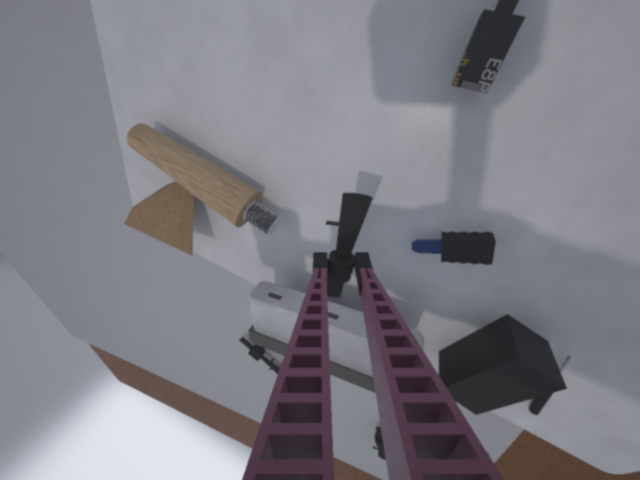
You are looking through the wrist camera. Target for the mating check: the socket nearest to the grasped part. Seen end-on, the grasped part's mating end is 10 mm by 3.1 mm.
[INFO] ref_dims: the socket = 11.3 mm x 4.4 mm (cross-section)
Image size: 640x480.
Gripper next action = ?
Tilt the grasped part's back end 5.3° left, pivoting on its leading end. Turn it 21.2° clockwise, as seen from its back end. Then slide it straight in.

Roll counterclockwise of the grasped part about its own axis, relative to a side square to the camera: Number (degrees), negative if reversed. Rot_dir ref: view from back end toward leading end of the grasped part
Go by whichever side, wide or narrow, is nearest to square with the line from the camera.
12.7
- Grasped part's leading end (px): x=332, y=295
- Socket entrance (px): x=330, y=314
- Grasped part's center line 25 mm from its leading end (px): x=340, y=266
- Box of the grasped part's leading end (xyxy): [325, 293, 340, 297]
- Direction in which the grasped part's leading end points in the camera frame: [-0.14, 0.80, 0.59]
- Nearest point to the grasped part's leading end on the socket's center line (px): x=332, y=295
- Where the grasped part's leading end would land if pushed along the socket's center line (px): x=330, y=315
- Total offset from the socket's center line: 0.2 mm
